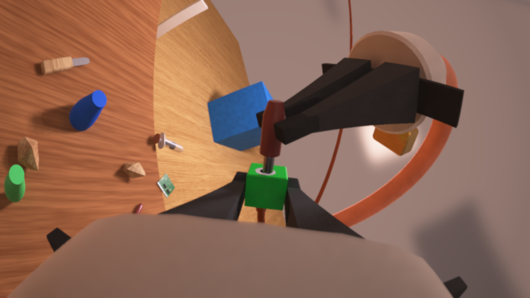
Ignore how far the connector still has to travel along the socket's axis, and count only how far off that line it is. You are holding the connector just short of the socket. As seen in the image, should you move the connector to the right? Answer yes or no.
No
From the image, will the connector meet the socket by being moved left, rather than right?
Yes
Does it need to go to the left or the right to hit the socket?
left
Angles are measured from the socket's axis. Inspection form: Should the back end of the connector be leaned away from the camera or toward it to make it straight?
The back end should be leaned 8° away from the camera.
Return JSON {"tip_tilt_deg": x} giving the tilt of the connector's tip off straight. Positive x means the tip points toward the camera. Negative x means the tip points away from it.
{"tip_tilt_deg": -8}
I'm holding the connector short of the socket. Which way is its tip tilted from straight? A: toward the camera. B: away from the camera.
B
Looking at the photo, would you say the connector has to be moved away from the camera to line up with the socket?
Yes
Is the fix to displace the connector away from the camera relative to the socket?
Yes
